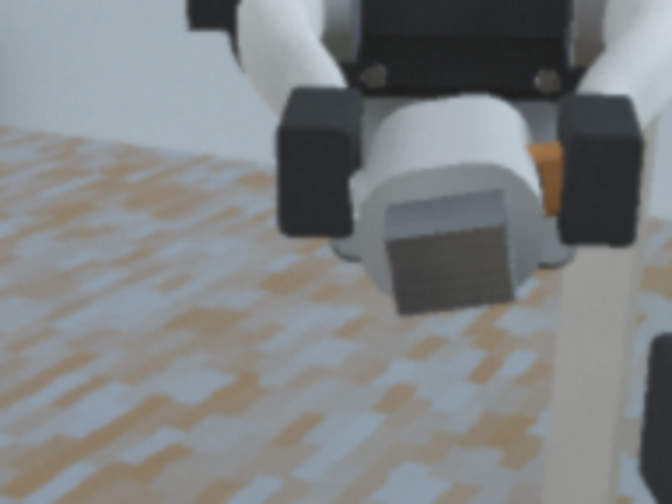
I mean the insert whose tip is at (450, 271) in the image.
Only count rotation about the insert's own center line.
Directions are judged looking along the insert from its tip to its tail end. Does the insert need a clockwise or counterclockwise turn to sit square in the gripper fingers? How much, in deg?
clockwise, 10 deg
